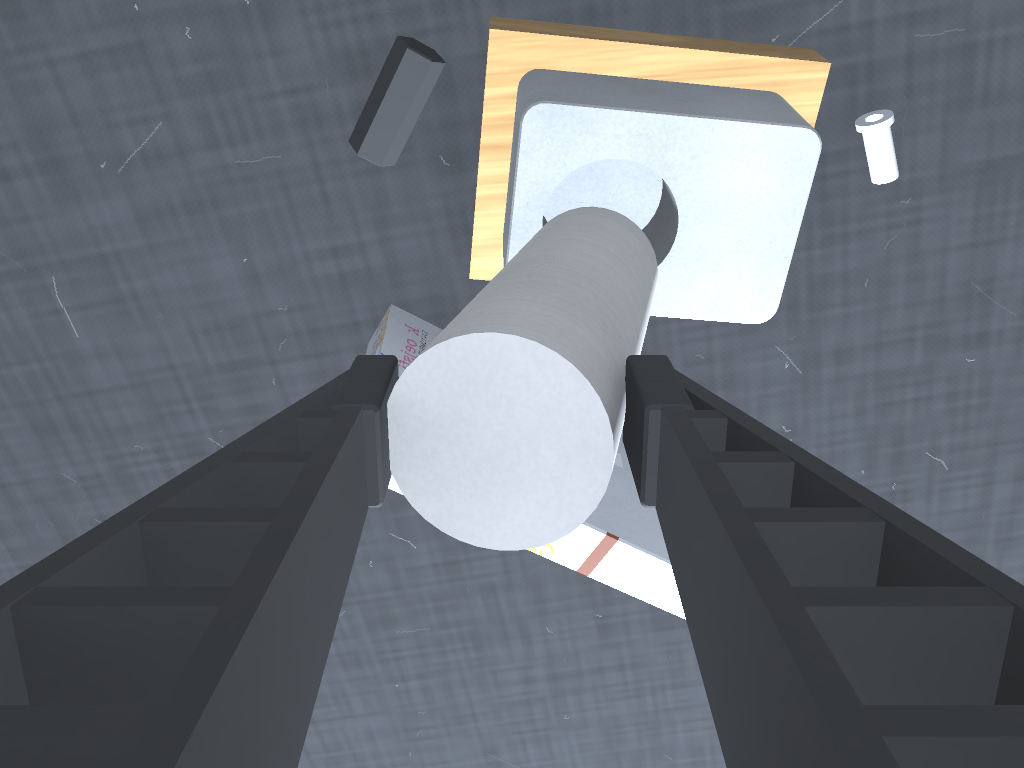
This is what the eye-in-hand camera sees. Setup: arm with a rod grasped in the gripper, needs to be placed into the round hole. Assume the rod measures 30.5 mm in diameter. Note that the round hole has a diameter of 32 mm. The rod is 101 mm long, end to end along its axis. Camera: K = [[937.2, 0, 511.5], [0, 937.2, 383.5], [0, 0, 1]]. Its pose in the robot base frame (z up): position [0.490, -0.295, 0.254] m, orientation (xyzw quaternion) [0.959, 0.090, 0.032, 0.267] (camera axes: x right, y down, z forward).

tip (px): [590, 273]
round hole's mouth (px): [610, 225]
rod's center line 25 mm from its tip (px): [575, 300]
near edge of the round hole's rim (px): [595, 161]
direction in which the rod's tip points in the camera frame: [0.20, -0.33, 0.92]
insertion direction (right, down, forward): [-0.01, -0.52, 0.86]
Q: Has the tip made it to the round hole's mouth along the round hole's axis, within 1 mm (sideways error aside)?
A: no
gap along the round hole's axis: 11.2 mm
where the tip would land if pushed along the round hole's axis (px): [586, 254]
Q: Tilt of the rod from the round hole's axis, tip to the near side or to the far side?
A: far side
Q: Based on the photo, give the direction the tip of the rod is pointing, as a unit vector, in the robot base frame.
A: [0.25, -0.15, -0.96]
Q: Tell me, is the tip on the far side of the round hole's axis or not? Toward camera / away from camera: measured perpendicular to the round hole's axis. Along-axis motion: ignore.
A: yes
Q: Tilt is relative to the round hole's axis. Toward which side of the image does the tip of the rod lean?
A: Right
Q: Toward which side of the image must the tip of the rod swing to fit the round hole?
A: Left
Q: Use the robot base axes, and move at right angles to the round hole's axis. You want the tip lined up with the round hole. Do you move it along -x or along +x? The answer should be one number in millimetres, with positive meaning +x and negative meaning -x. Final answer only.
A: 3.8
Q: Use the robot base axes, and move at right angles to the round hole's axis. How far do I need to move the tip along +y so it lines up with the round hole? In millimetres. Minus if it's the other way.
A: 8.1
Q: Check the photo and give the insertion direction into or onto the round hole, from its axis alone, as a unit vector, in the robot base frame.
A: [0.00, 0.00, -1.00]
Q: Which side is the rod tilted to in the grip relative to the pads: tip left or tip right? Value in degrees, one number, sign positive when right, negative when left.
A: 11
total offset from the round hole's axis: 8.9 mm
